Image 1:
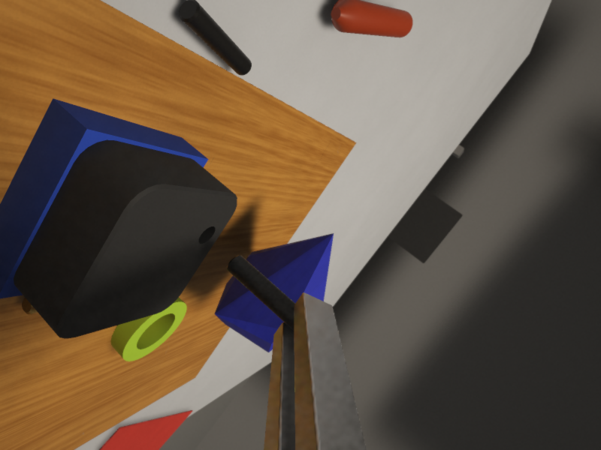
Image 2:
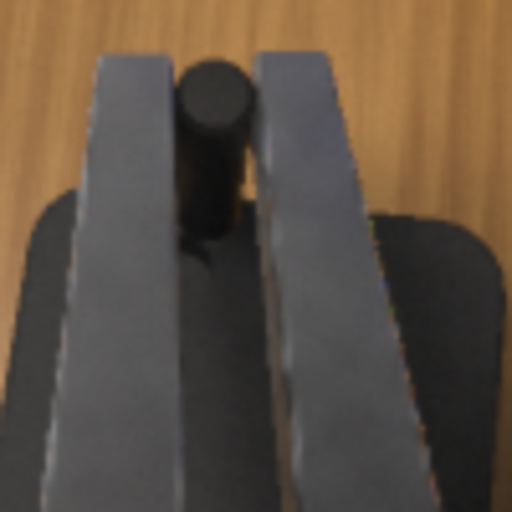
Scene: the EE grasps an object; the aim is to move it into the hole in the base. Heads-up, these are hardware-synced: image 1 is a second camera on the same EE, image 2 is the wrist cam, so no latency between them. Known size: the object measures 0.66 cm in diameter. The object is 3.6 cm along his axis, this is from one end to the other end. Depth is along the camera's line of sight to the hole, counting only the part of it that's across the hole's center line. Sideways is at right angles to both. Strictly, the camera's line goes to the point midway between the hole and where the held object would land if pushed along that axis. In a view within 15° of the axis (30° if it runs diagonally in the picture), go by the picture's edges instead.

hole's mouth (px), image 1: [207, 235]
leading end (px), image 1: [233, 261]
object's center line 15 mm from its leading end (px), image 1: [266, 291]
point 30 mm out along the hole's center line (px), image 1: [273, 294]
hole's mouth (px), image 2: [179, 266]
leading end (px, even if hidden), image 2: [206, 211]
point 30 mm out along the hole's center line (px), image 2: [179, 190]
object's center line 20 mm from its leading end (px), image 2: [210, 153]
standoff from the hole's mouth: 11.5 mm
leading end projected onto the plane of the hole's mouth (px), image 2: [204, 238]
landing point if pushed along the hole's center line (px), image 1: [209, 240]
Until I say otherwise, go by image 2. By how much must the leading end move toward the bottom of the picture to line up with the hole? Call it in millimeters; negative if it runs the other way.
3.1
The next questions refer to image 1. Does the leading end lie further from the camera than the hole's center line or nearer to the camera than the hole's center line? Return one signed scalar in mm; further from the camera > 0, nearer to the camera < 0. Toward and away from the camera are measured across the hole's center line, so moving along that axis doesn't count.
4.0
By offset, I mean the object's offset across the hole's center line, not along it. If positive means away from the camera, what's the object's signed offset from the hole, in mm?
+4.0 mm
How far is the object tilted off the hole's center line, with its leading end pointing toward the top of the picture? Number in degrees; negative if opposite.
0
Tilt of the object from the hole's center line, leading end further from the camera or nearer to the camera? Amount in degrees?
0 degrees
